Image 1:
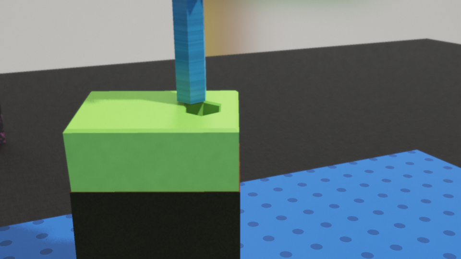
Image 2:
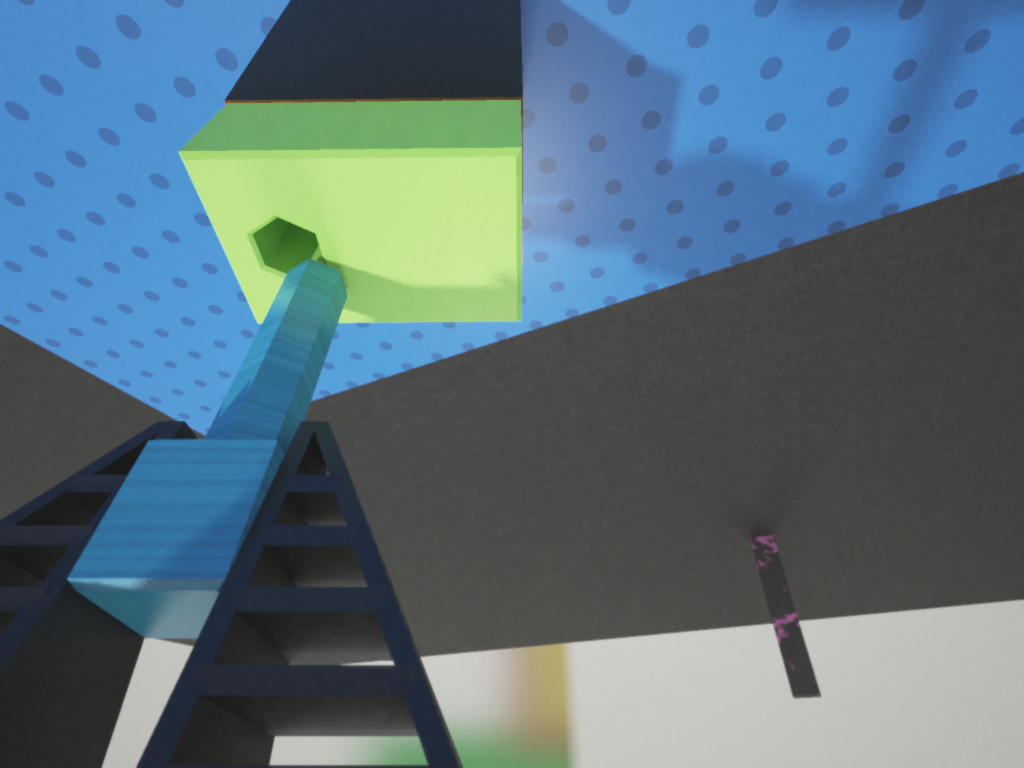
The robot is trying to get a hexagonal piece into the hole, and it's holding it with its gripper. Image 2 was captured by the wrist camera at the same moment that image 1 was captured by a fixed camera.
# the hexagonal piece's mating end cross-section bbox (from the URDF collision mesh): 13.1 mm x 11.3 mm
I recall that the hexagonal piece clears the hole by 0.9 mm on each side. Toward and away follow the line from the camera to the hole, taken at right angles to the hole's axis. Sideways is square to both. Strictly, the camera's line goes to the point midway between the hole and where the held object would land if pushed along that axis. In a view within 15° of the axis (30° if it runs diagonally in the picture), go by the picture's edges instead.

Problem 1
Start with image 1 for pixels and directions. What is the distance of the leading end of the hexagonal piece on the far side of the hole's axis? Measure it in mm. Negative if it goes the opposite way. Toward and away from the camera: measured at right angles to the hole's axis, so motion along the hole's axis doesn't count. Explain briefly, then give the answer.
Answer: Image 1: tip at (191, 98), hole at (202, 107)
Image 2: tip at (318, 283), hole at (288, 251)
Let g be the gap along the axis, d the offset away from image 1's camera, and s the offset to the right in image 1
s ≈ -4.0 mm
In image 1 it looks 4.0 mm out along the axis: 0.93 g + 0.38 d = 4.0
In image 2 it looks 8.2 mm across the axis (right is positive): 0.67 d - 0.74 s = 8.2
Solving: g = 1.1 mm, d = 7.8 mm
Answer: 7.8

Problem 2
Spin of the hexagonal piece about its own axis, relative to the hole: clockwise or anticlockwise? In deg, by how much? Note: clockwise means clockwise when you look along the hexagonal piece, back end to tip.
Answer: 1° clockwise

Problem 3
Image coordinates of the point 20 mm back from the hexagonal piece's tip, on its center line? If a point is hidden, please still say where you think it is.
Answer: (190, 50)

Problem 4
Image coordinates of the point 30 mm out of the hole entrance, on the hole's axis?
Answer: (200, 32)

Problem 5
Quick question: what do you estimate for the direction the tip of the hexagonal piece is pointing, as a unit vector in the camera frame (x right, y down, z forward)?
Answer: [0.01, 0.91, 0.41]

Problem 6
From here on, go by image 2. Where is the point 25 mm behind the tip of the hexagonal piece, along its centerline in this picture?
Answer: (284, 363)

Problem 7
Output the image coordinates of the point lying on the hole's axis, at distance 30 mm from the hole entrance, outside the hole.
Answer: (238, 348)

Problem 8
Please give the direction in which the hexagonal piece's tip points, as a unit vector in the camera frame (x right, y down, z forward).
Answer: [0.00, -0.72, 0.69]

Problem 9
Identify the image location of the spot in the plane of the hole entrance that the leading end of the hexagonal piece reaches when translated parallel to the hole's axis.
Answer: (319, 280)

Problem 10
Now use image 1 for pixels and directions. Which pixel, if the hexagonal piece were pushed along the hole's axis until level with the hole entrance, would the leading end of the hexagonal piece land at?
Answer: (192, 101)
